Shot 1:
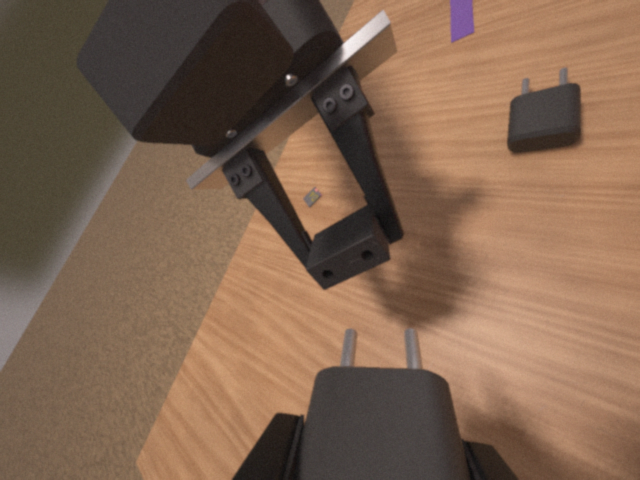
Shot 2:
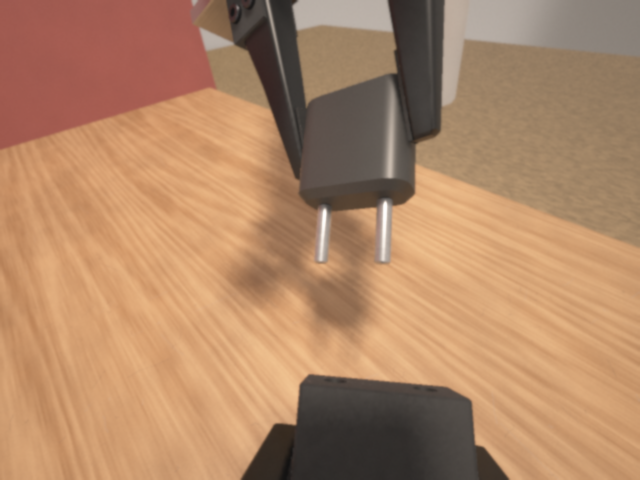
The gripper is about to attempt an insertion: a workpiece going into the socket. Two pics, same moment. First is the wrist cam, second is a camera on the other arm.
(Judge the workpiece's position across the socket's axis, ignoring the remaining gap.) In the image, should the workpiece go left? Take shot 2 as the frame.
No
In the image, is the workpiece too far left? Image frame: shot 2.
Yes
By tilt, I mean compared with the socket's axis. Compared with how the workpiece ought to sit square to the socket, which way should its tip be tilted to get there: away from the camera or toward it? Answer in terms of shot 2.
Toward it
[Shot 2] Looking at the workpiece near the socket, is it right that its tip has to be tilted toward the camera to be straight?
Yes
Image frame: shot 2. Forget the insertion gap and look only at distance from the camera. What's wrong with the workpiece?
Too far from the camera.
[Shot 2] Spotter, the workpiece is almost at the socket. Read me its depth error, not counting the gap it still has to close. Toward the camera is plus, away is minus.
-10 mm
